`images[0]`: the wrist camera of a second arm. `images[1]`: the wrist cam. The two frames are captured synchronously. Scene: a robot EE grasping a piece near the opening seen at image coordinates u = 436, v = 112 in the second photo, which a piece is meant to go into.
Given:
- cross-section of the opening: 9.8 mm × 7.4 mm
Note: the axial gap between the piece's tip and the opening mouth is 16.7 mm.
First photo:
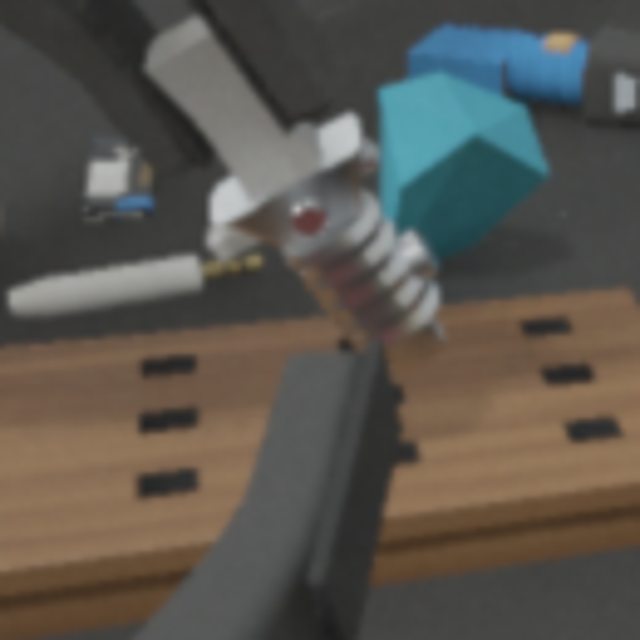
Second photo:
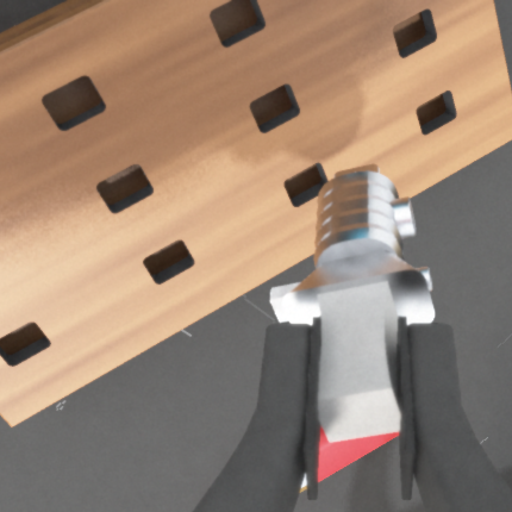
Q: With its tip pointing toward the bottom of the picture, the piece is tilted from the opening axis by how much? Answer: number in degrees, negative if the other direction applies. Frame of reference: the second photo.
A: -24
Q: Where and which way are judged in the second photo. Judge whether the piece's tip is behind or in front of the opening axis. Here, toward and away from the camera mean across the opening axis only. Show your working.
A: The second photo: tip at (359, 180), opening at (436, 112)
The first photo: tip at (421, 352), opening at (593, 429)
Let g be the gap along the axis, d the offset away from the second photo's camera, and s the offset downward in the second photo
s ≈ 21.0 mm
In the second photo it looks -7.7 mm out along the axis: 0.58 g + 0.81 d - 0.08 s = -7.7
In the first photo it looks 12.4 mm out along the axis: 0.84 g - 0.36 d - 0.41 s = 12.4
Solving: g = 16.7 mm, d = -19.4 mm
Answer: in front
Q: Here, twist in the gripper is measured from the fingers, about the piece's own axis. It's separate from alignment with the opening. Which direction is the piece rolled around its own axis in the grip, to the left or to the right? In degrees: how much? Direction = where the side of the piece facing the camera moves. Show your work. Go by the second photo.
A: Across its tip, its midline runs from (338, 185) to (380, 176)
Square in the fingers, that would run from (337, 180) to (380, 180)
So it's rolled about 14° to the left
Answer: 14 deg left
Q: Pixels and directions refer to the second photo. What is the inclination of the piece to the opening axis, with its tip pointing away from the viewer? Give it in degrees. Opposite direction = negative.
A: 15
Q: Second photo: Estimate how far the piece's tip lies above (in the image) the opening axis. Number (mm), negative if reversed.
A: -21.0
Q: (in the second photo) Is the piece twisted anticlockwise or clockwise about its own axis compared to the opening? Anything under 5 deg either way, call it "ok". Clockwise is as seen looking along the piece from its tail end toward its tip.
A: ok
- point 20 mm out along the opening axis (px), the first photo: (594, 328)
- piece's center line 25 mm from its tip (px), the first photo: (337, 239)
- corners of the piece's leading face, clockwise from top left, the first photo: (396, 353), (442, 328), (447, 350), (400, 375)
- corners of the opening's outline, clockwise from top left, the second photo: (414, 108), (450, 88), (457, 117), (423, 136)
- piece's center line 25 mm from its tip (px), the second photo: (359, 257)
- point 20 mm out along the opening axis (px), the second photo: (485, 138)
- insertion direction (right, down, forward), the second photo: [-0.44, -0.50, 0.75]
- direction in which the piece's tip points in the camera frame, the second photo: [0.00, -0.71, 0.71]
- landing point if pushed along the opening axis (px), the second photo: (326, 155)
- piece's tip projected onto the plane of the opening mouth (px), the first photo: (426, 436)
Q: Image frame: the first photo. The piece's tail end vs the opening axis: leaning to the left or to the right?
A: left
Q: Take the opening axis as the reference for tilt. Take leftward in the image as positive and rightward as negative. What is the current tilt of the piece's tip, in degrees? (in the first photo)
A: -27°
